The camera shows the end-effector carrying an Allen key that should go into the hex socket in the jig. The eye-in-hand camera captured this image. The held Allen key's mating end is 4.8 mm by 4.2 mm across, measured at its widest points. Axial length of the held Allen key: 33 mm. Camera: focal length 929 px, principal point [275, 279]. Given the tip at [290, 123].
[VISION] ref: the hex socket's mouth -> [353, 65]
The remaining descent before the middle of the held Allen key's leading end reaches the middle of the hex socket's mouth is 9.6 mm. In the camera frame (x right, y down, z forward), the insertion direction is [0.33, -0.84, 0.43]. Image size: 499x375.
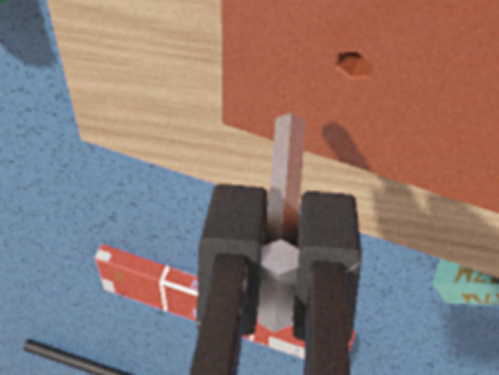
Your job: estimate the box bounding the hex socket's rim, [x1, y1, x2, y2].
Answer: [336, 52, 370, 77]

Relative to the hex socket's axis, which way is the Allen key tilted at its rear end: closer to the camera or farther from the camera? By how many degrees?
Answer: closer, 10°

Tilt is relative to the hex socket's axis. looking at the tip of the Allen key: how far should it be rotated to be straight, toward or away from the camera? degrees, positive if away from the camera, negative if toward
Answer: -10°

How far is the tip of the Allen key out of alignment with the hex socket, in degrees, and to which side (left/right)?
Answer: 14 degrees, left

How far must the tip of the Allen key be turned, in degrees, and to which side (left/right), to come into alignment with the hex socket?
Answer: 14 degrees, right

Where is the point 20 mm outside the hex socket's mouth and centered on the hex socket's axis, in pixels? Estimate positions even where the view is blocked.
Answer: [308, 178]

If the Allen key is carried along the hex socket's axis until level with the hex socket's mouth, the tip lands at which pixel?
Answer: [311, 73]

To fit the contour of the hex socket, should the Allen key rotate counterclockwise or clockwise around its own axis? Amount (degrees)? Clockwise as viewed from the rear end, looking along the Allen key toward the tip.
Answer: clockwise, 2°

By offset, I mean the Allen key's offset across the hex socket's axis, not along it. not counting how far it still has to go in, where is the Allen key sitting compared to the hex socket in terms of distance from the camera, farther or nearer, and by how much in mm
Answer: farther, 5.2 mm

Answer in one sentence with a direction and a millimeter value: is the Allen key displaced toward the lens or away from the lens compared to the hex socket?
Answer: It is displaced 5.2 mm away from the lens.

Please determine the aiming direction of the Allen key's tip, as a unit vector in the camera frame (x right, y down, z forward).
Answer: [0.07, -0.83, 0.55]

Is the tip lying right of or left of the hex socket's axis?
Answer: left

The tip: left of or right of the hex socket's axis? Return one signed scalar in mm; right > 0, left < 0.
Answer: -5.1
